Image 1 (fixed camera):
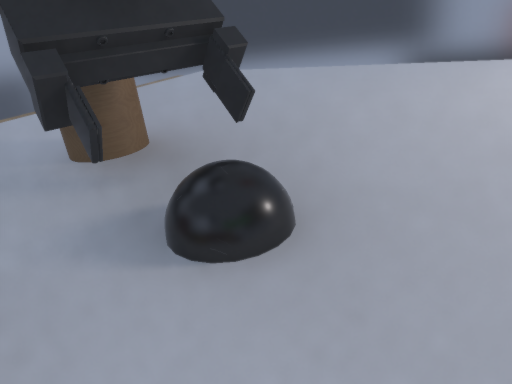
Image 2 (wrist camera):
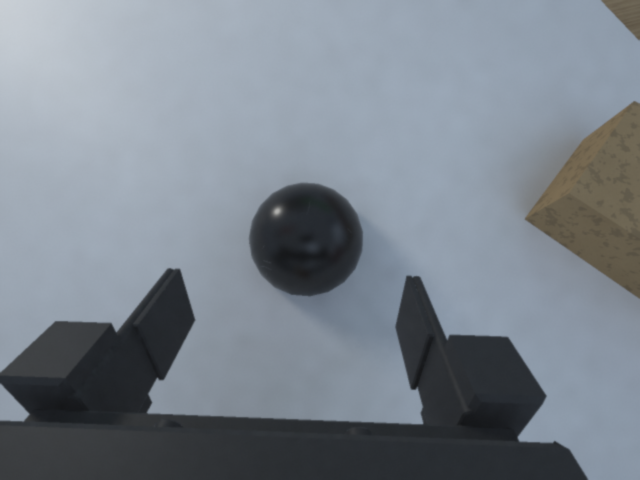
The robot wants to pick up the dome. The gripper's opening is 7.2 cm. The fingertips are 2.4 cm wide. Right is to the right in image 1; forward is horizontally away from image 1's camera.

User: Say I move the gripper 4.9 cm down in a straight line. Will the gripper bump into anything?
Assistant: Yes
